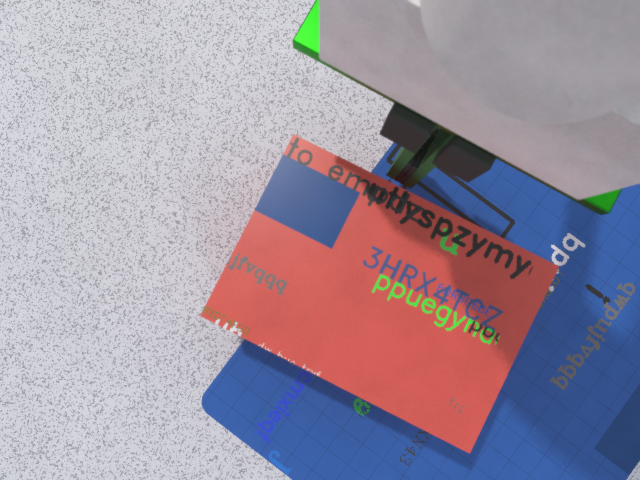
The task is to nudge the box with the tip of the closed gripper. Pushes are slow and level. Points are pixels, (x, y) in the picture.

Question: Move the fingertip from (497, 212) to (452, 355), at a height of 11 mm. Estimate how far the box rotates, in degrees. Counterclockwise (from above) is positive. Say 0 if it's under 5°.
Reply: -40
